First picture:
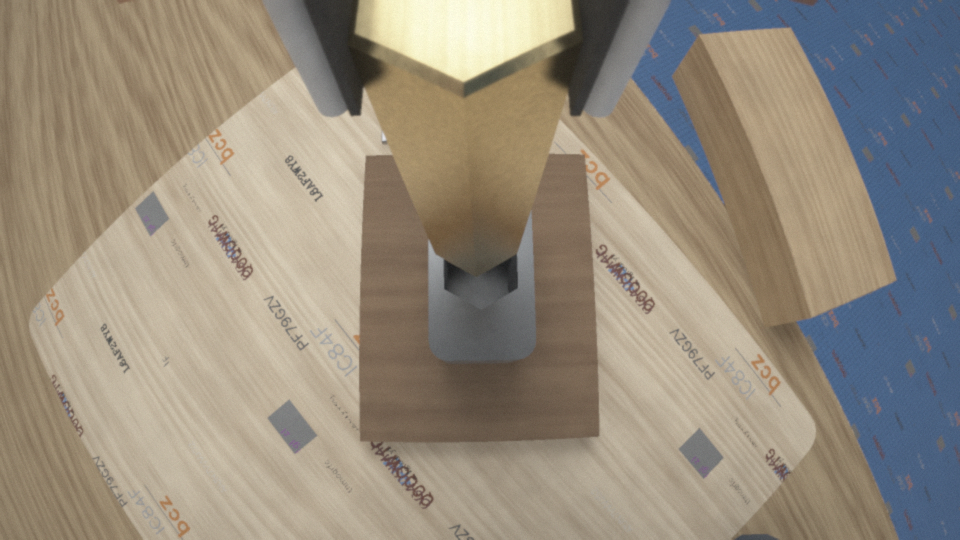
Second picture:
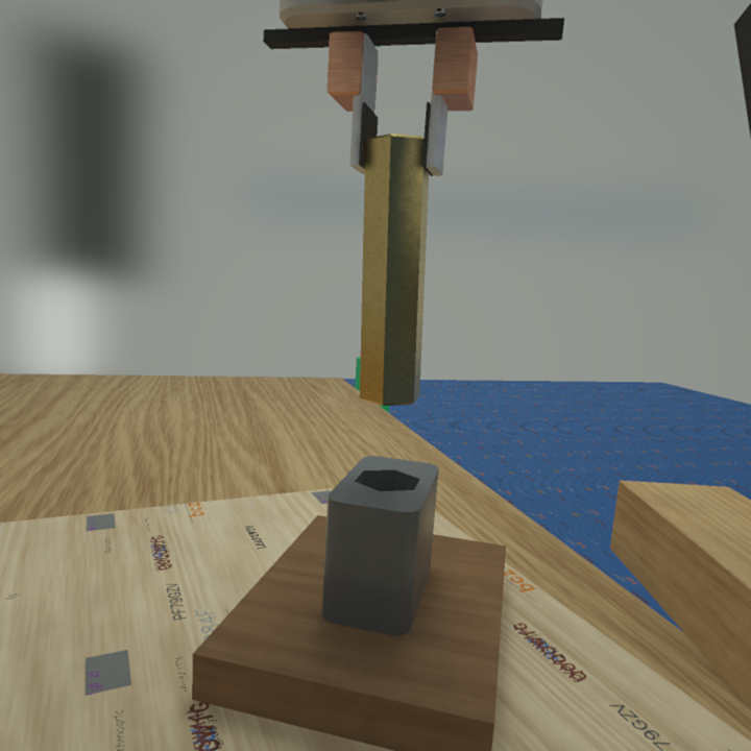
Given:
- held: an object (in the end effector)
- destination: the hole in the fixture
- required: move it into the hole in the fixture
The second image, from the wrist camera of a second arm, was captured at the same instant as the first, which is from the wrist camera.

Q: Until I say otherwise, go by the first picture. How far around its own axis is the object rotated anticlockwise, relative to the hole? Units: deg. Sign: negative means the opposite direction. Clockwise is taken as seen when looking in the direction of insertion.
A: -1
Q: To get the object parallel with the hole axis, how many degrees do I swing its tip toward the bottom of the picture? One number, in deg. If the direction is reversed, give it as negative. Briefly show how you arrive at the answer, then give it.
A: Tip at [476, 231]
50 mm back along its center line: [473, 180]
If it were straight, that would be at [480, 175]
The difference has a component of 5.1 px toward the bottom of the picture
At about 3.87 px/mm, that's 5.1 / 3.87 = 1.3 mm
Its top leans asin(1.3 / 50) = 1° that way, so its tip points toward the top of the picture
So: 1
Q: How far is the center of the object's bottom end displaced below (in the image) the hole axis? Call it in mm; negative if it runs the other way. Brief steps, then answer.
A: Tip at [476, 231], hole at [480, 267]
Gap along the axis ≈ 39.7 mm
Pushed straight in, it lands at [474, 258]
Its miss has a component of 9.4 px toward the top of the picture
Scale that way ≈ 2.42 px/mm
Offset = 9.4 / 2.42 = 3.9 mm
So: -3.9
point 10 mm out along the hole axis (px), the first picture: [481, 262]
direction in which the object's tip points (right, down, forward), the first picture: [0.00, 0.17, 0.99]
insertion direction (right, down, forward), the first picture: [-0.03, 0.20, 0.98]
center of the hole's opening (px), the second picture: [387, 480]
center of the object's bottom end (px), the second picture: [389, 399]
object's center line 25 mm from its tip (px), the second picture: [391, 349]
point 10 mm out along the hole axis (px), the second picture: [389, 460]
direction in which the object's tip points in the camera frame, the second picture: [-0.03, 0.98, 0.18]
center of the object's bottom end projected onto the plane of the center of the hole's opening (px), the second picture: [384, 476]
